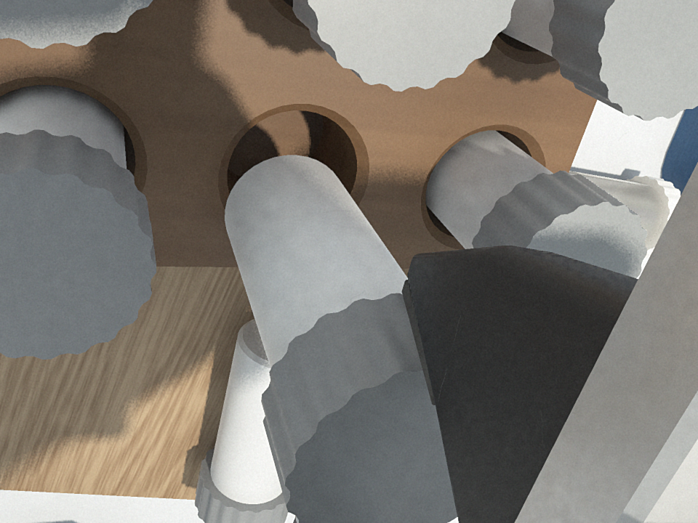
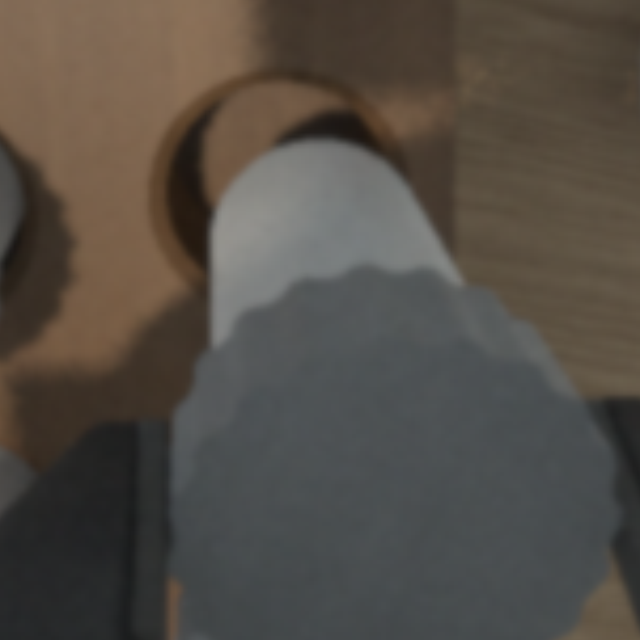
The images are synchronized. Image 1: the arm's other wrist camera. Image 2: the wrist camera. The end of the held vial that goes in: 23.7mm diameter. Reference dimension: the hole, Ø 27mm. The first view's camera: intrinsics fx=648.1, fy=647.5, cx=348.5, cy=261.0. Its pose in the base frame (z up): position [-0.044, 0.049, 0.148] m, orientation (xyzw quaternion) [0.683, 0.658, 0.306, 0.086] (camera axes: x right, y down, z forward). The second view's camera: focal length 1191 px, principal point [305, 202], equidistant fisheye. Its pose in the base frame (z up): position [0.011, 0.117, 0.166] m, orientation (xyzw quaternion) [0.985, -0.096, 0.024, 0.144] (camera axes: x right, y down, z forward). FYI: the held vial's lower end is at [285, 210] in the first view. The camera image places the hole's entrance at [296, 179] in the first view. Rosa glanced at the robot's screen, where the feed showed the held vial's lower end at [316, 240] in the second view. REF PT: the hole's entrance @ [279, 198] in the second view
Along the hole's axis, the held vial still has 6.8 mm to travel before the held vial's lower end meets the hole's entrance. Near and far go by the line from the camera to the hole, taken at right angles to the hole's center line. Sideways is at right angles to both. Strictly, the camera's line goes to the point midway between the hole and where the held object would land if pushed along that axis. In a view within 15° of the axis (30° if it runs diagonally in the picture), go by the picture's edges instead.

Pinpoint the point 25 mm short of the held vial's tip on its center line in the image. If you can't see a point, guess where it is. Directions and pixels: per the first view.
[320, 280]
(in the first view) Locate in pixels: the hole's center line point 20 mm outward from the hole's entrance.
[323, 226]
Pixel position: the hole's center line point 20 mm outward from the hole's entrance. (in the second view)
[290, 252]
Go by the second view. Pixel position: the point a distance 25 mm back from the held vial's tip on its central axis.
[339, 322]
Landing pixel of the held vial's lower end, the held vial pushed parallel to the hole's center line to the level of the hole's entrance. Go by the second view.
[311, 222]
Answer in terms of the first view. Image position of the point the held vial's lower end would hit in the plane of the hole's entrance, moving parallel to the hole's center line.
[278, 195]
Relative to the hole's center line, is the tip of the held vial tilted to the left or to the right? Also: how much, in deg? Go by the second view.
0 degrees
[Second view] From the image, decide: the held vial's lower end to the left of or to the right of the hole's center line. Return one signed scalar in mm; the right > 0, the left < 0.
3
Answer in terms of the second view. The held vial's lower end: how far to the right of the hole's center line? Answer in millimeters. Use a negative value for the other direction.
3
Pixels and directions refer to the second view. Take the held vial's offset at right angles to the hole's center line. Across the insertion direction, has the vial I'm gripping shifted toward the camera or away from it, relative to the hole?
It has shifted away from the camera.
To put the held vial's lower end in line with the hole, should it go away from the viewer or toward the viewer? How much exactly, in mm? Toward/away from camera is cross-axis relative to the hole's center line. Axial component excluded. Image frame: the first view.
1 mm toward
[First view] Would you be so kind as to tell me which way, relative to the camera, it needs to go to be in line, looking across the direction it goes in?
Toward the camera
